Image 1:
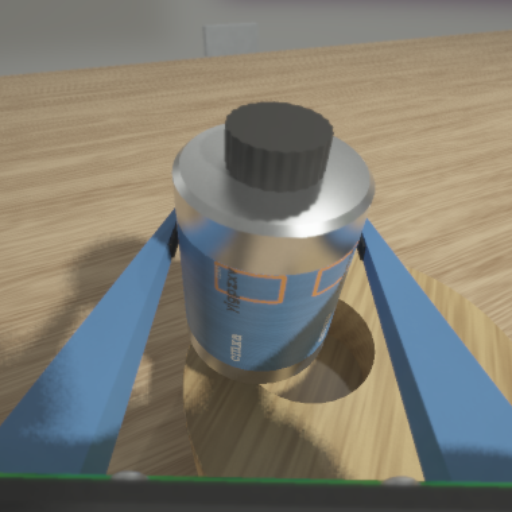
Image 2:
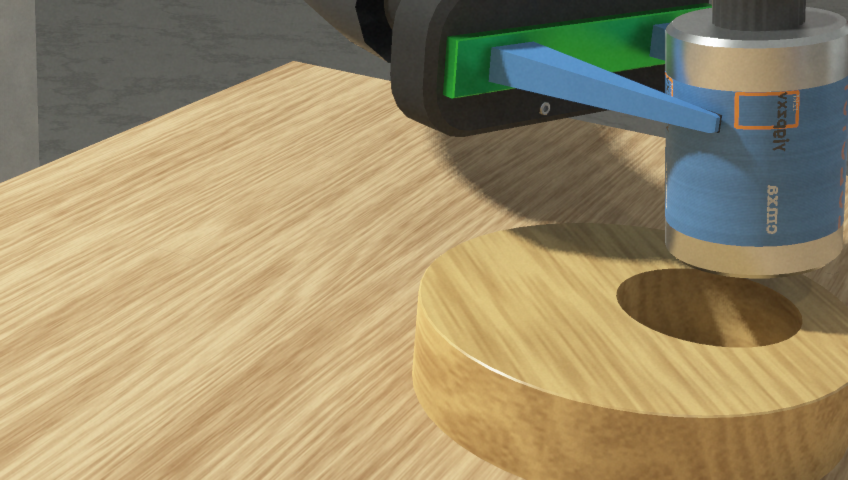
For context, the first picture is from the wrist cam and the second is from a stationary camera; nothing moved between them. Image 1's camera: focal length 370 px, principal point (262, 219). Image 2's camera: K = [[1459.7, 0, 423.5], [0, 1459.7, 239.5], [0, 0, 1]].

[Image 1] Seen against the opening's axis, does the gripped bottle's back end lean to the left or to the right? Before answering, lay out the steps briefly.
Lower end at (257, 318)
50 mm back along its center line: (267, 233)
If it were straight, that would be at (256, 222)
The difference has a component of 12.2 px to the right
At about 2.88 px/mm, that's 12.2 / 2.88 = 4.2 mm
Its back end leans asin(4.2 / 50) = 5° that way, so its lower end points to the left
=> Right
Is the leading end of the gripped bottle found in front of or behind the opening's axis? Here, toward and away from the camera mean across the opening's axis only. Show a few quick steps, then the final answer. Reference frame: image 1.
Image 1: lower end at (257, 318), opening at (305, 337)
Image 2: lower end at (752, 248), opening at (708, 305)
Let g be the gap along the axis, d the offset away from image 1's camera, and s the offset to the right in image 1
s ≈ -21.7 mm
In image 1 it looks 5.0 mm out along the axis: 0.62 g + 0.78 d + 0.08 s = 5.0
In image 2 it looks 21.7 mm out along the axis: 0.92 g - 0.26 d - 0.3 s = 21.7
Solving: g = 15.5 mm, d = -3.7 mm
=> In front
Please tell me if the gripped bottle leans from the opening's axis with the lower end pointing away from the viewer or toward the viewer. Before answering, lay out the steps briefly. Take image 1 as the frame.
If it were straight, the gripped bottle would be seen about 41° from end-on
It's seen about 34° from end-on
Its back end leans 41 - 34 = 7° toward the viewer, so its lower end points away from the viewer
=> Away
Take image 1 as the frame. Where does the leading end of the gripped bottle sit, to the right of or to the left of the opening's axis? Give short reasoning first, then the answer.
Lower end at (257, 318), opening at (305, 337)
Gap along the axis ≈ 15.6 mm
Pushed straight in, it lands at (257, 341)
Its miss has a component of 47.7 px to the left
Scale that way ≈ 2.2 px/mm
Offset = 47.7 / 2.2 = 21.7 mm
=> Left
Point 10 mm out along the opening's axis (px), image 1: (306, 323)
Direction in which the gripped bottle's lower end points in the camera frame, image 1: [-0.08, 0.75, 0.65]
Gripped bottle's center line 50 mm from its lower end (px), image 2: (756, 106)
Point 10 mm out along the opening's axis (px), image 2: (713, 278)
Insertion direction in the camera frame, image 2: [-0.07, 0.92, 0.38]
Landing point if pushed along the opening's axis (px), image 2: (745, 289)
